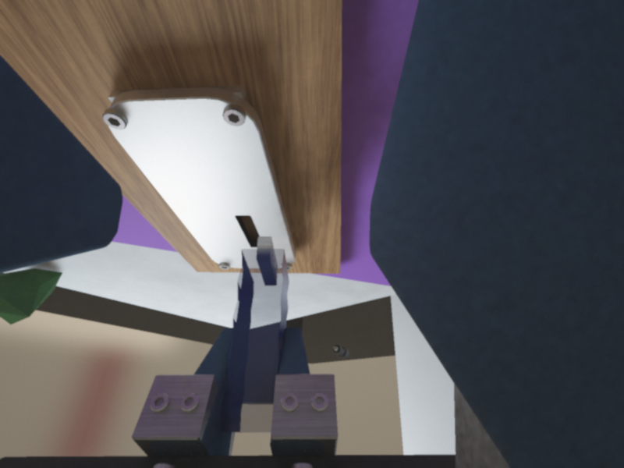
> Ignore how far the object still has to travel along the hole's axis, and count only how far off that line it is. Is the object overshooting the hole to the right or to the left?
right
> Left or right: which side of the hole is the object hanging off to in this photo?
right
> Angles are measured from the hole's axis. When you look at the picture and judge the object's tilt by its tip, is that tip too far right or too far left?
The tip is too far left.
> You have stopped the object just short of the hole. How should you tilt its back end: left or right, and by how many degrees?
Left, 2°
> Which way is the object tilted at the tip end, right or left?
Left
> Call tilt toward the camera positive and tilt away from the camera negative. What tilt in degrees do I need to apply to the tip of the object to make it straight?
+3°
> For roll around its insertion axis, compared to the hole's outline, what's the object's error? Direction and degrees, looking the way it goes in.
Clockwise 4°
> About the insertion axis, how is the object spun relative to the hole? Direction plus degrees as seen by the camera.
CW 4°
